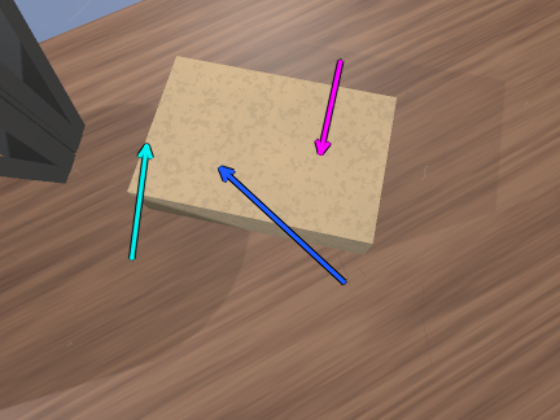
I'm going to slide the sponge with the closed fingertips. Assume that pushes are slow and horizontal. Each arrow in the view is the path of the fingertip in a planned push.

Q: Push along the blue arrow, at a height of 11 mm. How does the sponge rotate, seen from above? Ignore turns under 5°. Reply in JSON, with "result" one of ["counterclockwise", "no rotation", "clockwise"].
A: {"result": "clockwise"}
